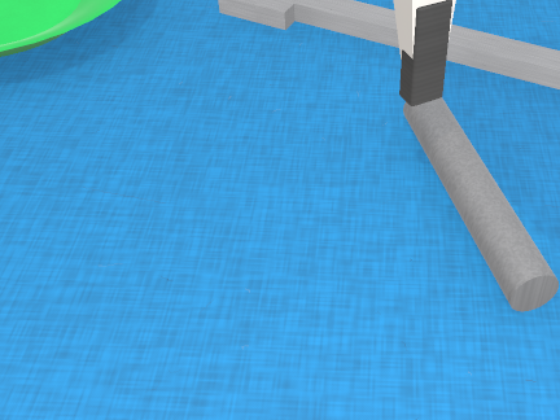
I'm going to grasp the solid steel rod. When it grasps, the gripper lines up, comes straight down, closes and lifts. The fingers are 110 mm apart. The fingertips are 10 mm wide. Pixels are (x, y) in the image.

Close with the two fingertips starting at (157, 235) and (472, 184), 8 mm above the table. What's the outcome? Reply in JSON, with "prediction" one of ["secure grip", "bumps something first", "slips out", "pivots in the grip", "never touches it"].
{"prediction": "bumps something first"}
